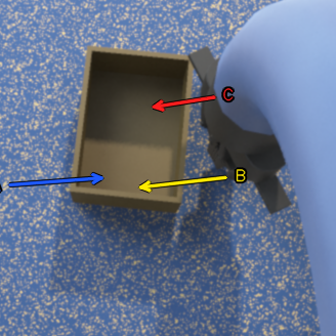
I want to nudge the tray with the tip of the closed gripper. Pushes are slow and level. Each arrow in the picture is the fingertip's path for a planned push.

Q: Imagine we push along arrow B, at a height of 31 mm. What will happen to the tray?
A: It slides, and turns clockwise by about 30° (seen from above).
